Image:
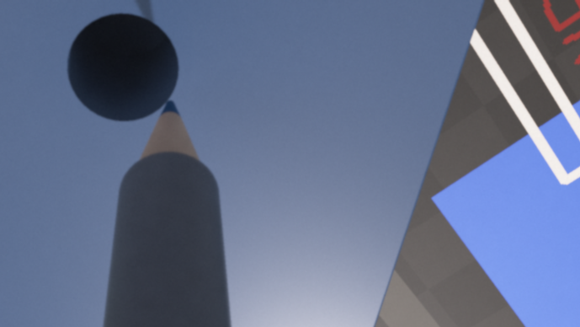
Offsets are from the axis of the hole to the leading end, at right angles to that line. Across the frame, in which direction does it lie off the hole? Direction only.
right

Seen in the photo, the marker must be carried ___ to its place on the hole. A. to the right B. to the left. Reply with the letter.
B

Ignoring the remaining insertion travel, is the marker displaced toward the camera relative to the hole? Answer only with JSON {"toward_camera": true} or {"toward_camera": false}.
{"toward_camera": false}

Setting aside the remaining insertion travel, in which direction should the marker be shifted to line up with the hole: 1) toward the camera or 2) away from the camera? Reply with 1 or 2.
1

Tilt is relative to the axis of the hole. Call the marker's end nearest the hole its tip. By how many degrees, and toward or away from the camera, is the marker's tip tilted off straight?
2 degrees, toward the camera.

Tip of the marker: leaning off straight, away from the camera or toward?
Toward
